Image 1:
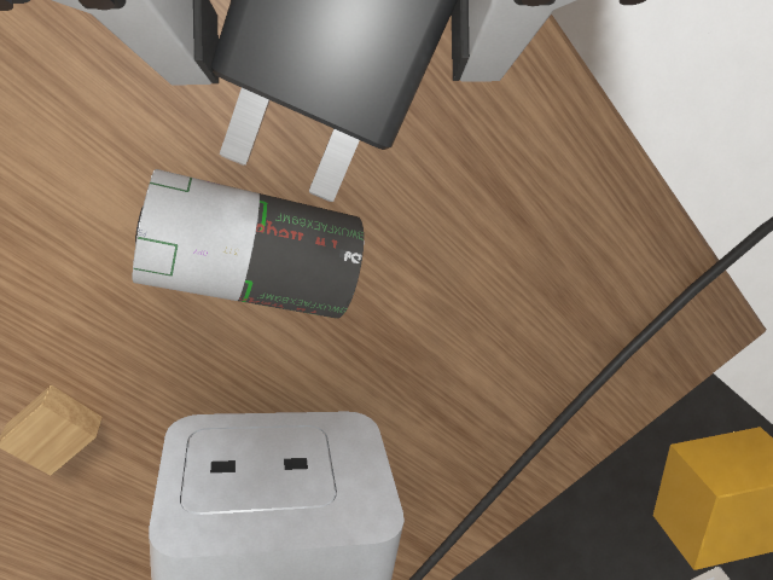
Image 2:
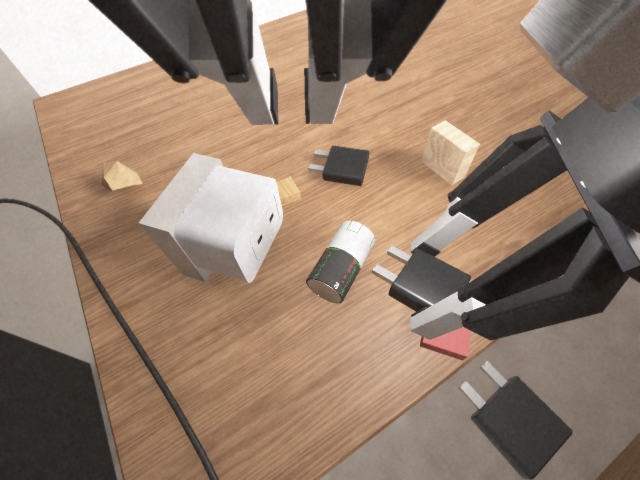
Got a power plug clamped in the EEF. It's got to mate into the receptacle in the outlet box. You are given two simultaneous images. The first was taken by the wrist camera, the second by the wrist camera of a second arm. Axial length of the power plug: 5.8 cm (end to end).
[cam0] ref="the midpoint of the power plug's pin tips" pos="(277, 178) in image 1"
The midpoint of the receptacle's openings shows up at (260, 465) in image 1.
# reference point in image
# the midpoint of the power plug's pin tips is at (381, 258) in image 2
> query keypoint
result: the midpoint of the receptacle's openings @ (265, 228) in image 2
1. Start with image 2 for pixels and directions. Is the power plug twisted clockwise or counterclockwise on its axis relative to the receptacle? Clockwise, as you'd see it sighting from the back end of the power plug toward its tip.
clockwise

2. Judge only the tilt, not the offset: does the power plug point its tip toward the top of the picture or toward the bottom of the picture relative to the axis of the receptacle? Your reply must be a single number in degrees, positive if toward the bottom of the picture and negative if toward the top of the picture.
-14

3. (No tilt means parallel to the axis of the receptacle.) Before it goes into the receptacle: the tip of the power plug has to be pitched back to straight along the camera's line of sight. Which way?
Toward the lens
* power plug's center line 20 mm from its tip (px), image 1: (308, 98)
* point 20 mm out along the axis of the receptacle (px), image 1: (263, 413)
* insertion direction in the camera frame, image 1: [-0.14, 0.89, 0.44]
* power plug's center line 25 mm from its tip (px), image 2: (413, 276)
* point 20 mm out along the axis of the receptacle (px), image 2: (289, 234)
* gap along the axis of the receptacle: 9.20 cm
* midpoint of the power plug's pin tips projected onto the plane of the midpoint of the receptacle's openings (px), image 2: (265, 227)
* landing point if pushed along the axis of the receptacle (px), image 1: (260, 467)

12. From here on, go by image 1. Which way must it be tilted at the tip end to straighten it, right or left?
right

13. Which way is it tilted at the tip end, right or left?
left

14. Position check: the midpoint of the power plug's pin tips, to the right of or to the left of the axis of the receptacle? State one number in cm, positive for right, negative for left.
0.01

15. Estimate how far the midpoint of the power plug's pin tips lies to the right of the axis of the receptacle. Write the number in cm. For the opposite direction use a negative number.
0.01
